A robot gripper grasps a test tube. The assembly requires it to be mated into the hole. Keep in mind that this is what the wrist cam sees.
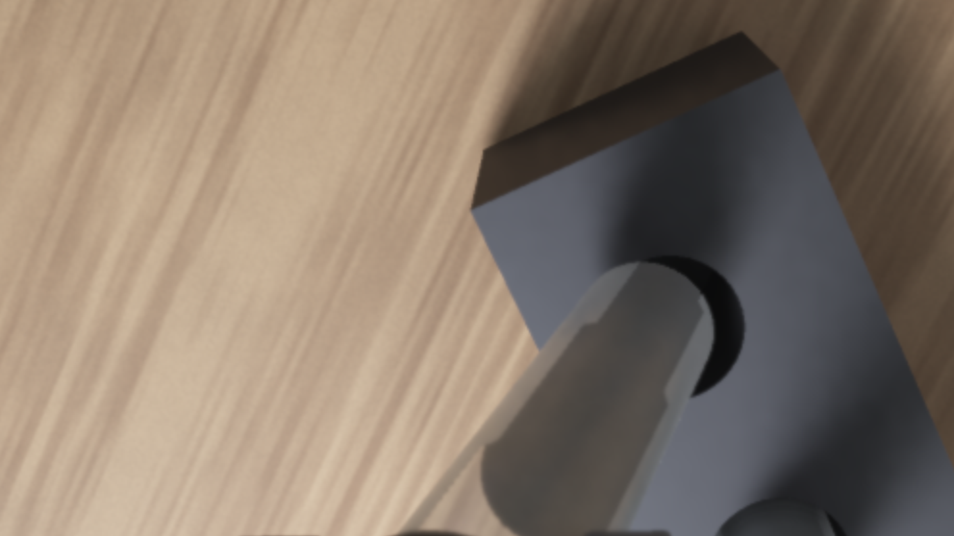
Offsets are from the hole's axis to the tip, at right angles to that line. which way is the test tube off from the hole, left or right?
left
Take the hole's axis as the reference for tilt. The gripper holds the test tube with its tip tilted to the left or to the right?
The tip is tilted to the right.
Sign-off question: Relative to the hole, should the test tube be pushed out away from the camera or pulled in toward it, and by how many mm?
Out away from the camera, 4.2 mm
